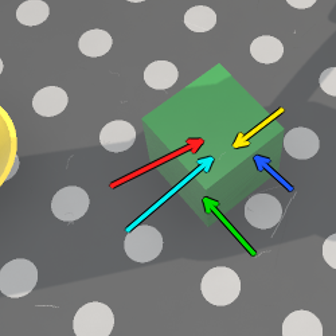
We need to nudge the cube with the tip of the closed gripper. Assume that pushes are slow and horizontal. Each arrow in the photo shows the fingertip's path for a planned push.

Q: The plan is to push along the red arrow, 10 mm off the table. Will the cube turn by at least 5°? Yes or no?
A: Yes
